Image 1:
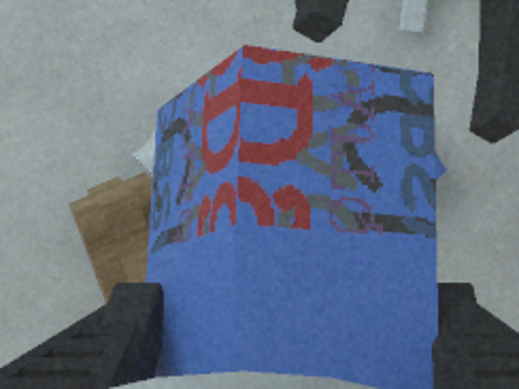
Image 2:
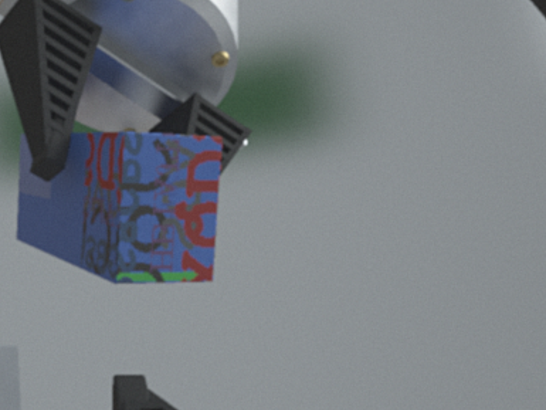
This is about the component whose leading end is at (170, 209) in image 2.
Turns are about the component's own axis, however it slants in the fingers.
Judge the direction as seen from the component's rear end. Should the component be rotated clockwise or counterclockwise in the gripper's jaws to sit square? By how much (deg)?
Counterclockwise, 26°
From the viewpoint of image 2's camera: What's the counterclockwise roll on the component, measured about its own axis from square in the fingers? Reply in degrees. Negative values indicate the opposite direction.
26
